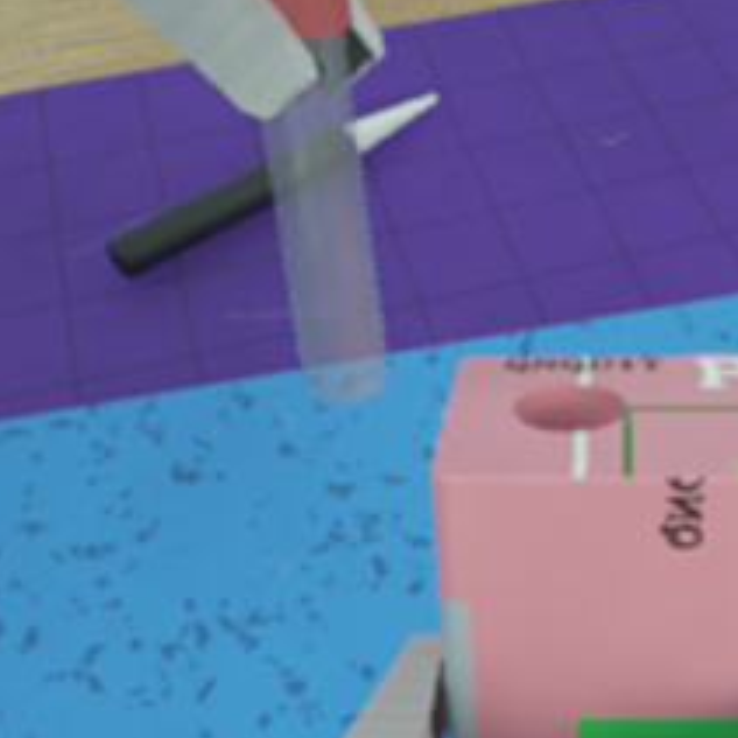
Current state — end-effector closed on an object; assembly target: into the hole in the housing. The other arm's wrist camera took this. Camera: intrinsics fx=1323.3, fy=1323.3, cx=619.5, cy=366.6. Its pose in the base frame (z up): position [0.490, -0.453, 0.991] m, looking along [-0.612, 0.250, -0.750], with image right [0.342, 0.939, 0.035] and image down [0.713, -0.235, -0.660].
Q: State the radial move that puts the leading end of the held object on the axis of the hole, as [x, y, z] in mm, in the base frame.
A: [11.2, 20.0, 2.5]
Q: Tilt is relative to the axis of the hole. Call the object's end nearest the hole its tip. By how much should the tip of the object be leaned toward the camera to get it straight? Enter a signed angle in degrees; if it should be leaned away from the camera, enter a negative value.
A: 2.5°
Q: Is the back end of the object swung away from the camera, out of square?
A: No
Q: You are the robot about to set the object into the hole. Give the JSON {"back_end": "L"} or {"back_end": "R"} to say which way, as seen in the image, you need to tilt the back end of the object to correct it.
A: {"back_end": "R"}
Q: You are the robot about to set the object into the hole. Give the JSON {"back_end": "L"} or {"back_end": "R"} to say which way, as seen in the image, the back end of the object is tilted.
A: {"back_end": "L"}
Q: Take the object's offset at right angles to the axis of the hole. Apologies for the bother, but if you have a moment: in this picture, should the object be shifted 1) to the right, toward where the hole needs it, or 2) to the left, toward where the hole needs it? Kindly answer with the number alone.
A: 1
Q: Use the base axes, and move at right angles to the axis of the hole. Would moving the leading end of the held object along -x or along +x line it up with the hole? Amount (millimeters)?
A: +x, 11.2 mm
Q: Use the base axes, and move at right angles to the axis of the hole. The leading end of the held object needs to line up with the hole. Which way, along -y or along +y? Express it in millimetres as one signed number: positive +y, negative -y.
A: 20.0
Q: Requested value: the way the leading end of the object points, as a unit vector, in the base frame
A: [0.38, -0.06, -0.92]
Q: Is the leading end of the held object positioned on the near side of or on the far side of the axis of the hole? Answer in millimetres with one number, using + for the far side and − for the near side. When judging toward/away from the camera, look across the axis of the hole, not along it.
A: 7.1
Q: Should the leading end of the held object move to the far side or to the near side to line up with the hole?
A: Near side
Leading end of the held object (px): (348, 386)
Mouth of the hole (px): (570, 407)
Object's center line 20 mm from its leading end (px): (320, 198)
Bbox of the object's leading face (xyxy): [310, 369, 385, 403]
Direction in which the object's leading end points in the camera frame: [0.04, 0.89, 0.45]
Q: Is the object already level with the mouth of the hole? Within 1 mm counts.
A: Yes
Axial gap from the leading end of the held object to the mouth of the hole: 0.4 mm
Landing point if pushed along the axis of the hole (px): (348, 389)
